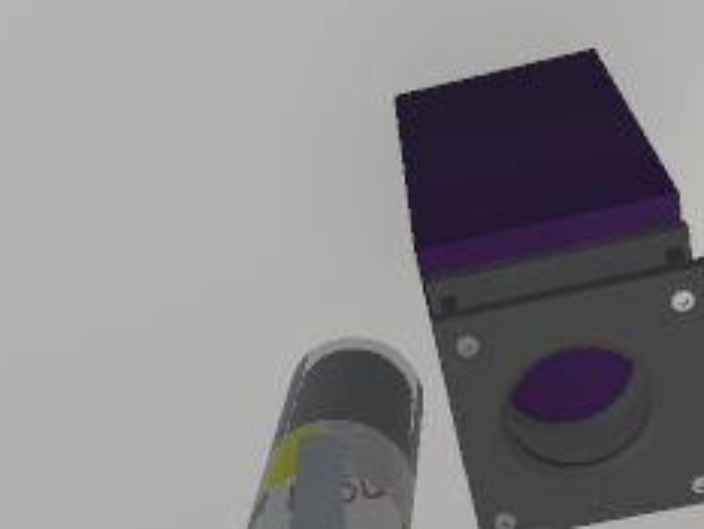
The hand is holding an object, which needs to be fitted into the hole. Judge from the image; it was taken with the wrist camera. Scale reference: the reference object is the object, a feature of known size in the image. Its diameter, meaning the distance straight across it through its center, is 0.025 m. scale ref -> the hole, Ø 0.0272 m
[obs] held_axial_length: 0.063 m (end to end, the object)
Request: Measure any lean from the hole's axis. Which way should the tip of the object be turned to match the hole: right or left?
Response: Left
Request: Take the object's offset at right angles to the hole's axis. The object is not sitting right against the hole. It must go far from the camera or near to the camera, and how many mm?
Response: Far from the camera, by 13.7 mm.
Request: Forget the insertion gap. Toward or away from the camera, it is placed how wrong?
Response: Too much toward the camera
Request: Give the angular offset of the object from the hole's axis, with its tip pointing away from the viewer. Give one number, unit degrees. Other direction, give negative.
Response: 4.8
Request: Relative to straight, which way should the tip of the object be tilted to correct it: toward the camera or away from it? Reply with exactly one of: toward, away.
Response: toward
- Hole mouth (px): [581, 413]
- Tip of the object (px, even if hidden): [356, 395]
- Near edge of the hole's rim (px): [574, 353]
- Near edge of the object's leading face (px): [345, 341]
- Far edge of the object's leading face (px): [367, 447]
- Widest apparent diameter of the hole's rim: 146 px
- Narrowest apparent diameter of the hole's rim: 118 px
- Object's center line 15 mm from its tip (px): [348, 435]
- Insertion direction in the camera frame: [0.00, -0.54, 0.84]
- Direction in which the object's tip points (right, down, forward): [0.11, -0.48, 0.87]
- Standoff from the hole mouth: 1.6 mm
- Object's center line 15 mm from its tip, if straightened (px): [358, 440]
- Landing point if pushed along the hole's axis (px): [356, 390]
